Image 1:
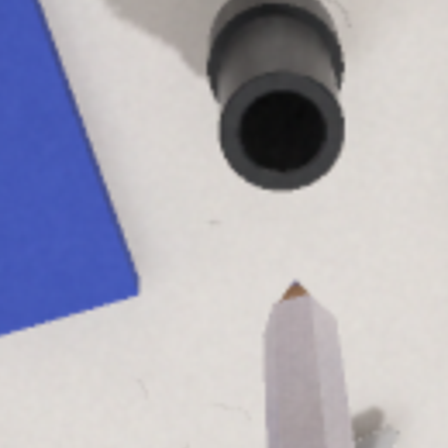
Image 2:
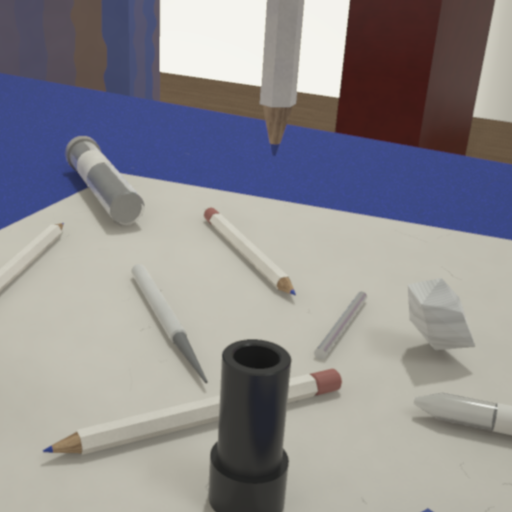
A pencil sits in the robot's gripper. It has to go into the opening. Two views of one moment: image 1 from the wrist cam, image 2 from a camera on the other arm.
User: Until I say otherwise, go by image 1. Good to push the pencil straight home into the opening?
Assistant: Yes. It's lined up and straight, so slide it straight in.
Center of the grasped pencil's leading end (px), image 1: (295, 284)
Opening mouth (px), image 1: (282, 132)
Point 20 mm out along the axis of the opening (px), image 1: (286, 178)
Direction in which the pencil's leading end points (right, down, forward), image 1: [-0.04, -0.31, 0.95]
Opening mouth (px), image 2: (256, 355)
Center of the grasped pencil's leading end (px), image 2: (274, 155)
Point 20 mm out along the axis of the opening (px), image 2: (261, 287)
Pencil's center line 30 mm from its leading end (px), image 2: (284, 17)
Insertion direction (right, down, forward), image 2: [0.01, 0.90, 0.44]
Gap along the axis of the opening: 53.9 mm
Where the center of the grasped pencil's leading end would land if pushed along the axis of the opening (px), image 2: (259, 355)
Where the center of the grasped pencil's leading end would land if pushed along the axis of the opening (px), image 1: (281, 137)
